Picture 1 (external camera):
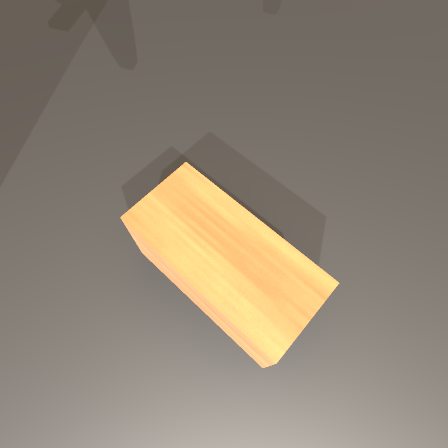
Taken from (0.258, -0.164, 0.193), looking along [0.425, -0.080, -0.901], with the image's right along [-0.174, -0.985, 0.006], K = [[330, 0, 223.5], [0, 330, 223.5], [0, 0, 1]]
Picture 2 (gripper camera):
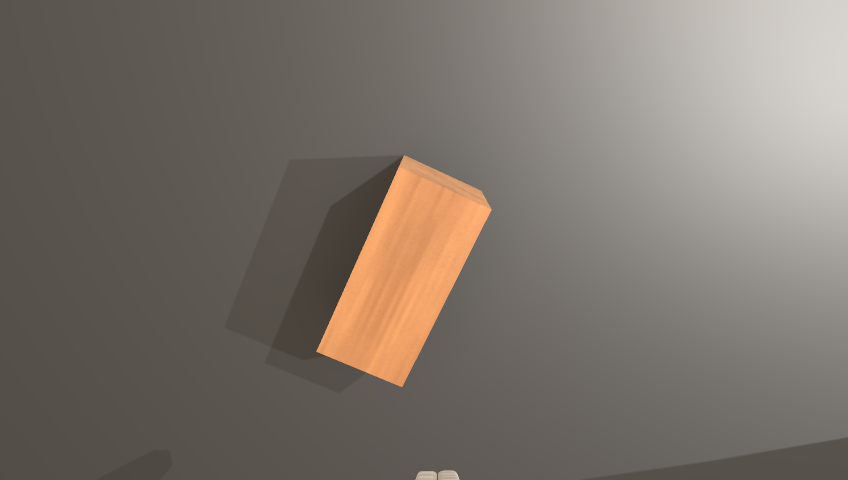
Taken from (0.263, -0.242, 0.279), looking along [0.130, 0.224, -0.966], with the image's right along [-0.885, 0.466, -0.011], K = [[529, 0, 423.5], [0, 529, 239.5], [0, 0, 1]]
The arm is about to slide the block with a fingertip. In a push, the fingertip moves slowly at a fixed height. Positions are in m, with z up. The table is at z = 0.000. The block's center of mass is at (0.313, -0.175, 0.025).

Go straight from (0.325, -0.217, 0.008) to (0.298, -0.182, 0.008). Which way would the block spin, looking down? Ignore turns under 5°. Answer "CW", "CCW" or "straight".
CW
